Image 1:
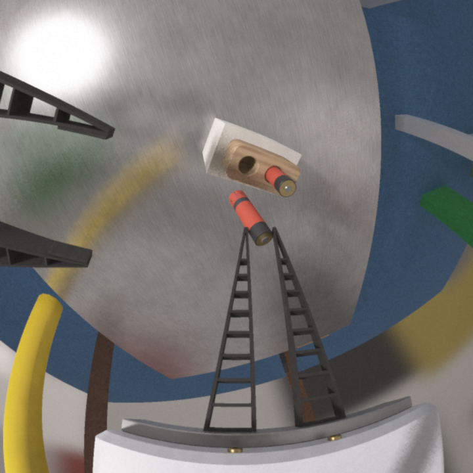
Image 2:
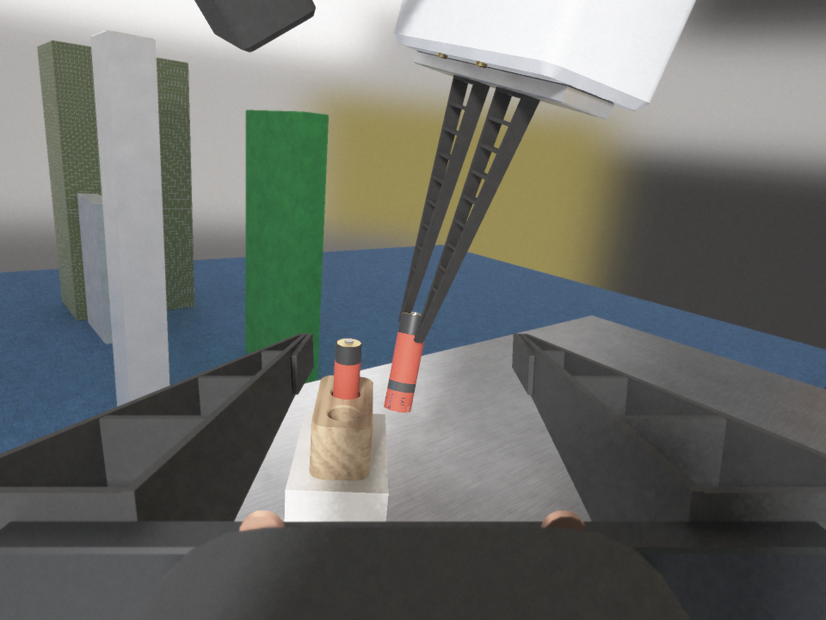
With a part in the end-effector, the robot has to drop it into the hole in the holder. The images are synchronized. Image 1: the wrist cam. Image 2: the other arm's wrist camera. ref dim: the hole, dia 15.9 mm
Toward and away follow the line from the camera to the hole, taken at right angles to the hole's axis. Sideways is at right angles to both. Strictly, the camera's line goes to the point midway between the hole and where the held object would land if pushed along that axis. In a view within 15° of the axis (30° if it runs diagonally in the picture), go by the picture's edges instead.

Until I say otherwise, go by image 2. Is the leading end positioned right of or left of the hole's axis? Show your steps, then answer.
Leading end at (397, 409), hole at (343, 413)
Gap along the axis ≈ 3.7 mm
Pushed straight in, it lands at (396, 415)
Its miss has a component of 52.9 px right
Scale that way ≈ 1.93 px/mm
Offset = 52.9 / 1.93 = 27.4 mm
=> right
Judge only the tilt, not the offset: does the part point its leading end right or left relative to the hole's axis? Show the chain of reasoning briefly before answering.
Leading end at (397, 409)
50 mm back along its center line: (415, 314)
If it were straight, that would be at (405, 317)
The difference has a component of 11.5 px right
At about 1.98 px/mm, that's 11.5 / 1.98 = 5.8 mm
Its rear end leans asin(5.8 / 50) = 7° that way, so its leading end points left
=> left
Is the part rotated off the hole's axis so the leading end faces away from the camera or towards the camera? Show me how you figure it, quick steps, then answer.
If it were straight, the part would be seen about 63° from end-on
It's seen about 80° from end-on
Its rear end leans 80 - 63 = 17° away from the camera, so its leading end points towards the camera
=> towards
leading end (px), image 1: (236, 197)
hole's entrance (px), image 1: (248, 166)
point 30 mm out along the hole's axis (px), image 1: (258, 178)
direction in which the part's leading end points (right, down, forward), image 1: [-0.38, -0.69, 0.61]
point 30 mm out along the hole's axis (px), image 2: (346, 359)
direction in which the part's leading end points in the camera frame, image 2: [-0.19, 0.98, 0.00]
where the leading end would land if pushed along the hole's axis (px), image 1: (235, 195)
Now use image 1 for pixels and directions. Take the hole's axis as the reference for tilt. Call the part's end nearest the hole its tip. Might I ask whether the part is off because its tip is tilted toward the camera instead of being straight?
Yes
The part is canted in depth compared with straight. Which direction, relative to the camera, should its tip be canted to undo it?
Away from the camera
